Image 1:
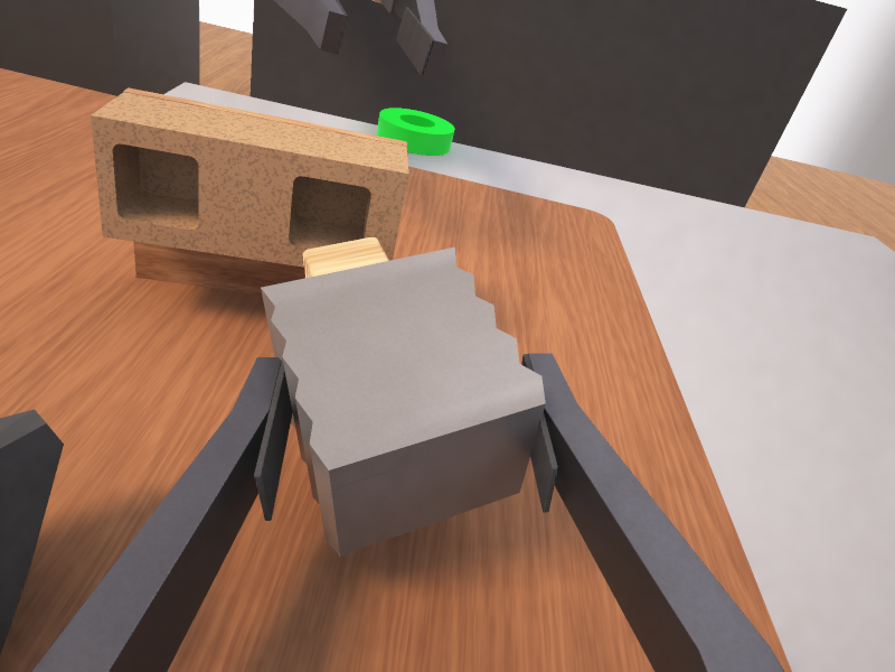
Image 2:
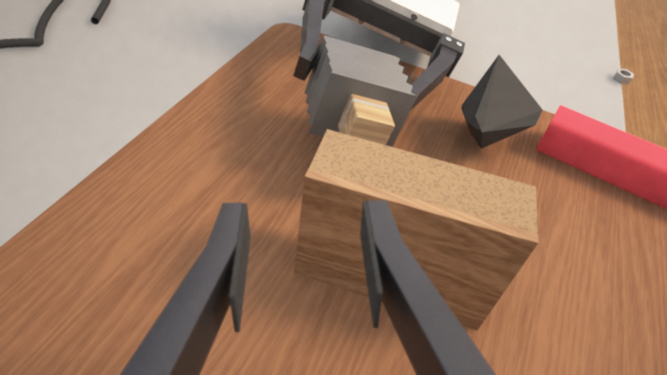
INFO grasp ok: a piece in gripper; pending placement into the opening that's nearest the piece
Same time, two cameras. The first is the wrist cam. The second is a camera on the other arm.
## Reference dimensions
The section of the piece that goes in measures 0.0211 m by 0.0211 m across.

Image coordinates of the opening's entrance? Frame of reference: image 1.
(329, 217)
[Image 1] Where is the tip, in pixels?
(341, 271)
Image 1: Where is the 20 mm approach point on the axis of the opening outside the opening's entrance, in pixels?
(324, 245)
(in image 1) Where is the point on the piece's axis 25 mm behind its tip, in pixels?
(368, 330)
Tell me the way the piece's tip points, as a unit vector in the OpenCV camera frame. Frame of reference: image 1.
[-0.38, -0.68, 0.63]
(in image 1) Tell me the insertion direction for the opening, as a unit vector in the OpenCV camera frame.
[-0.07, -0.57, 0.82]
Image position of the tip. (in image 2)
(368, 137)
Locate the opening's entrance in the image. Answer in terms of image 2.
(369, 173)
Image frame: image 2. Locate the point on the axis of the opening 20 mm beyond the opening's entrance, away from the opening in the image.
(378, 146)
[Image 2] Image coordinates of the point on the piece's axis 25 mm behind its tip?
(361, 112)
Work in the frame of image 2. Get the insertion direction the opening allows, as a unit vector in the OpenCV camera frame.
[-0.27, 0.67, -0.69]
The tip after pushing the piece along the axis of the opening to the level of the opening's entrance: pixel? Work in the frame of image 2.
(355, 174)
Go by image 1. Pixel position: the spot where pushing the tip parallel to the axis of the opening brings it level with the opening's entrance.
(347, 229)
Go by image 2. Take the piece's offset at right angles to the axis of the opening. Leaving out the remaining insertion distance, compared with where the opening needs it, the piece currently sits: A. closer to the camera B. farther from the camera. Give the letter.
B
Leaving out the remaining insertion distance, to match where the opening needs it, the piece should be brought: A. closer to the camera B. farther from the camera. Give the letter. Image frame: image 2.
A
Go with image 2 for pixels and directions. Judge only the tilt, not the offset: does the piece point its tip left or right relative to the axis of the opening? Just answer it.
right
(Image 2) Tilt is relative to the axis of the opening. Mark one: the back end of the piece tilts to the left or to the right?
left
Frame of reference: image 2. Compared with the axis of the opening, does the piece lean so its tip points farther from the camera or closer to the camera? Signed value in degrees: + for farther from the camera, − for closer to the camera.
-9
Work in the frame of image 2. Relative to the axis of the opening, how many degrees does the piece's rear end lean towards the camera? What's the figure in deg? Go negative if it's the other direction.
-9
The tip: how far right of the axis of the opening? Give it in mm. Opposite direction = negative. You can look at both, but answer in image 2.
-6
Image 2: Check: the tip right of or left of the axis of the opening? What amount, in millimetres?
6 mm left
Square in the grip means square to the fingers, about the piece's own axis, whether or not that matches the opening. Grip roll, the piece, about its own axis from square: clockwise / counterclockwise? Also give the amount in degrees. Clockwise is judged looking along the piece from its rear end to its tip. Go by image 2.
2 deg clockwise
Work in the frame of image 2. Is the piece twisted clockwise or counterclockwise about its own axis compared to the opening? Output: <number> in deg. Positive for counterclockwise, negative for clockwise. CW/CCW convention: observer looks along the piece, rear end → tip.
11
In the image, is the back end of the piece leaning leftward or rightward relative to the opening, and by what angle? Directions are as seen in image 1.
Rightward, 20°
